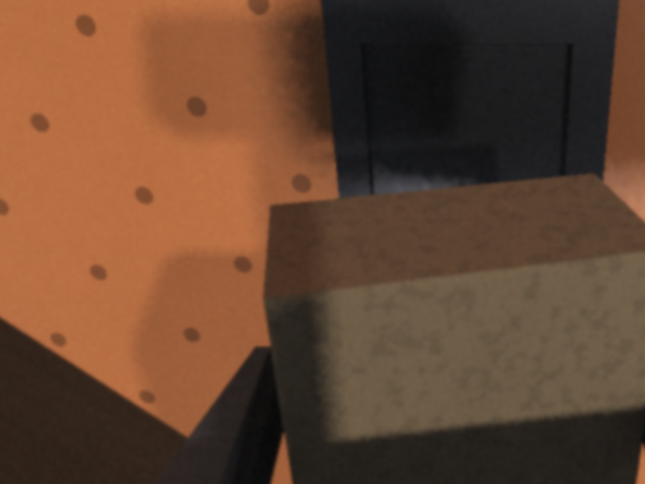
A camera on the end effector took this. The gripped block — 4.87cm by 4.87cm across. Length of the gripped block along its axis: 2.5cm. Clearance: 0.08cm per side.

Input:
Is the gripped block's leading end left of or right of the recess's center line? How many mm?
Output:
left, 0.1 mm

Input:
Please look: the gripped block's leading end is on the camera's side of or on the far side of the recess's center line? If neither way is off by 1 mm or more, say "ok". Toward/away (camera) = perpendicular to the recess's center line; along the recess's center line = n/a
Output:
far side

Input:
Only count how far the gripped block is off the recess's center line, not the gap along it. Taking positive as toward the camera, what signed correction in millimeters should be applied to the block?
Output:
+7.8 mm

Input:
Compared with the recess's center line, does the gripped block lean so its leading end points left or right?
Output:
left

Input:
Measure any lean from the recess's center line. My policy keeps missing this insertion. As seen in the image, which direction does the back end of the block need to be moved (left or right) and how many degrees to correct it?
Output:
Left, 16 degrees

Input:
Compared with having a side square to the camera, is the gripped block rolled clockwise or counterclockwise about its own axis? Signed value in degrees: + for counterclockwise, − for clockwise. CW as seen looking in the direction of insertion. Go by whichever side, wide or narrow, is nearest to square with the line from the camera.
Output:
-14

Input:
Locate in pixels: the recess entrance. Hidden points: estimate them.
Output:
(466, 144)

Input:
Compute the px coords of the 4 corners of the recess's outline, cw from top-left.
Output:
(360, 43), (573, 43), (561, 235), (373, 232)

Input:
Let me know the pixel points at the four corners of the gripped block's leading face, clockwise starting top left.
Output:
(275, 206), (588, 176), (568, 410), (309, 453)

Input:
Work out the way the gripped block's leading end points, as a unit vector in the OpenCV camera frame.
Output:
[-0.21, -0.42, 0.88]

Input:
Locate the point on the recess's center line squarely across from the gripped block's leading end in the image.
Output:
(447, 281)
